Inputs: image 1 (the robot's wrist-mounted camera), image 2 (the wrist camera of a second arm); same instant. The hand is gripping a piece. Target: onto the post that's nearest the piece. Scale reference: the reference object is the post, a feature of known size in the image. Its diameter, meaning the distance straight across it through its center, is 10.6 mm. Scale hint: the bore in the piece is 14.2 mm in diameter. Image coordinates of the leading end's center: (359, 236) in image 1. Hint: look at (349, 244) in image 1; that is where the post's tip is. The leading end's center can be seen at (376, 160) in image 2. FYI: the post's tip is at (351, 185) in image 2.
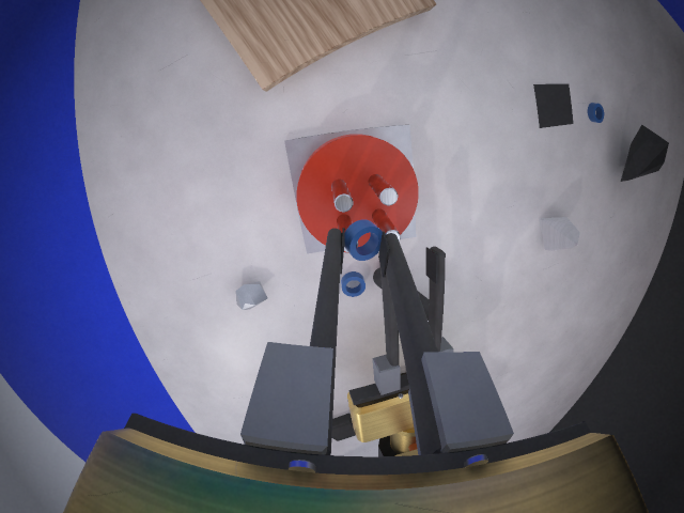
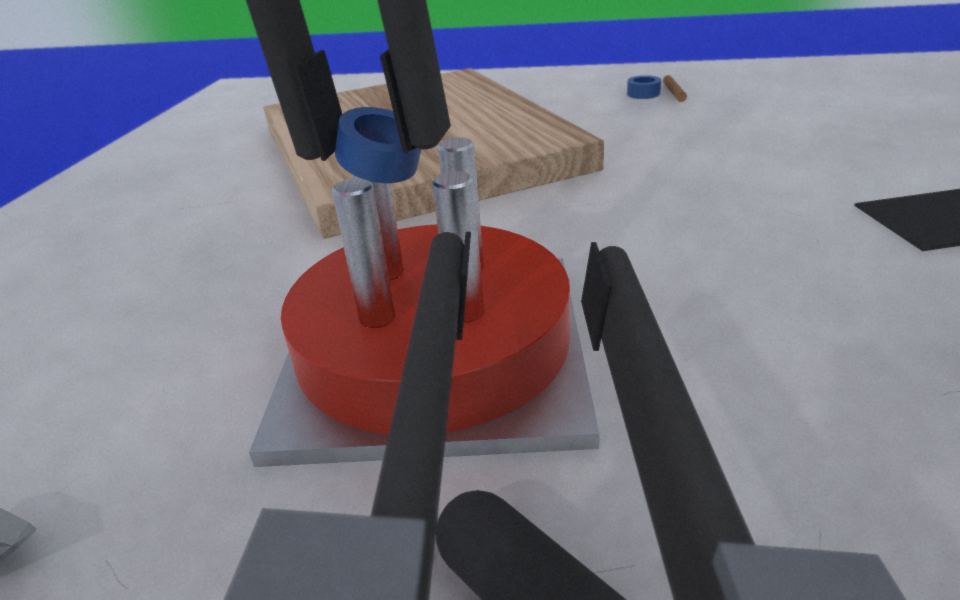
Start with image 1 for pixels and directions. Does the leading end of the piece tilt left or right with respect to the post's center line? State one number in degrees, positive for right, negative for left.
-17

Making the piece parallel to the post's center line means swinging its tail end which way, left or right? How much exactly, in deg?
17° left

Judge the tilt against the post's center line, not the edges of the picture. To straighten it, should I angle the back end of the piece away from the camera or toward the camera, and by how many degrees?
Toward the camera, 12 degrees

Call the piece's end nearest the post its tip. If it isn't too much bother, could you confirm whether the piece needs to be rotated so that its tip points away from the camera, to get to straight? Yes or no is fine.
Yes

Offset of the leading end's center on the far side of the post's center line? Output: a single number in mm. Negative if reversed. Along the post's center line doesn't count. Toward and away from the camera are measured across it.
-5.4
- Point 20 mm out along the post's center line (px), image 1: (353, 260)
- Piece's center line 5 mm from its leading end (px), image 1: (363, 240)
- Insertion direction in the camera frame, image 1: [-0.08, -0.46, 0.88]
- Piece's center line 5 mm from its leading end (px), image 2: (379, 143)
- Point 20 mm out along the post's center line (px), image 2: (337, 108)
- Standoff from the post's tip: 3.9 mm
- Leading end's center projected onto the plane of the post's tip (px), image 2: (378, 174)
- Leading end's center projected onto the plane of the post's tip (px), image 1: (358, 233)
